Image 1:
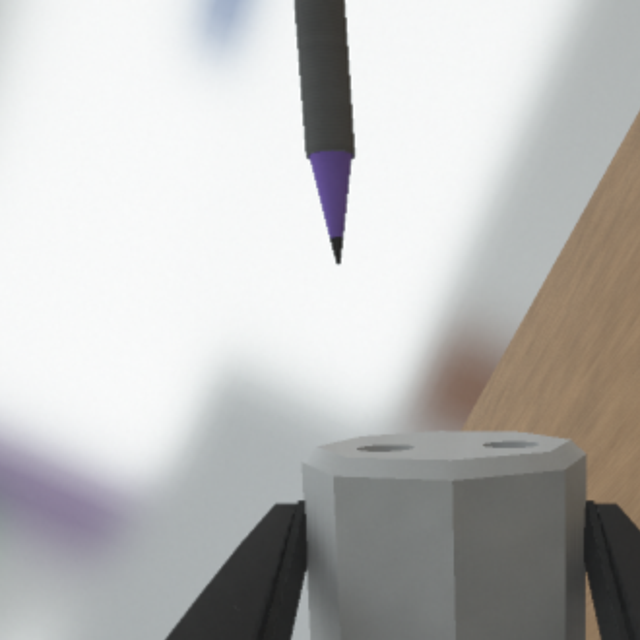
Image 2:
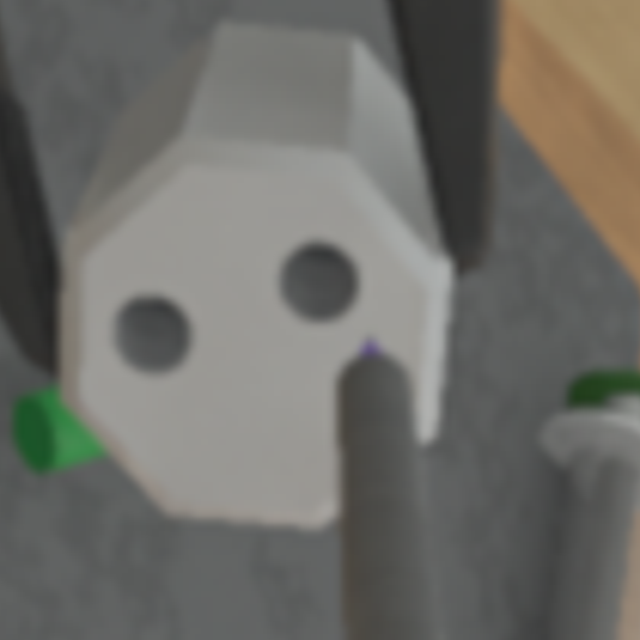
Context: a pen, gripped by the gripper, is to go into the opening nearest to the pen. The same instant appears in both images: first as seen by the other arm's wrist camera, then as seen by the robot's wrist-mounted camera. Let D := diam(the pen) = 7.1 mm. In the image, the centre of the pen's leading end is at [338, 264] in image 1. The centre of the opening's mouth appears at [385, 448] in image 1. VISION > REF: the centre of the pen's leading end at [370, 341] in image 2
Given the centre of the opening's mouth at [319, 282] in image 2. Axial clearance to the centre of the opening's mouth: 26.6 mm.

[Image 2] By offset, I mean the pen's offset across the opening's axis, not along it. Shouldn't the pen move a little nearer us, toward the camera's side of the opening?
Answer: No
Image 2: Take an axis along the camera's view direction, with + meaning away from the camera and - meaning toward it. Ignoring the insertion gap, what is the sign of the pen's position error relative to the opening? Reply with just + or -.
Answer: -
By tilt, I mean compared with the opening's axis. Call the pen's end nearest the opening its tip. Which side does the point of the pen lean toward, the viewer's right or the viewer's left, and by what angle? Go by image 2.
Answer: The viewer's left, 2°
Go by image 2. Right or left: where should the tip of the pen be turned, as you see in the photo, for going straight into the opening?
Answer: right
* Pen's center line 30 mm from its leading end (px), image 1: [322, 42]
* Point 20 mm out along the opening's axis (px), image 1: [381, 310]
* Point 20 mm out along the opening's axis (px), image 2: [313, 338]
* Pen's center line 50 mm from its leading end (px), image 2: [385, 531]
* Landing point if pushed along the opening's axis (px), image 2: [372, 266]
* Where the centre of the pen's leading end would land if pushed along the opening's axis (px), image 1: [346, 449]
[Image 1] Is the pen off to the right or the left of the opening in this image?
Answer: The left
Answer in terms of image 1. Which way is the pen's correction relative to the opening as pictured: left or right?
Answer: Right
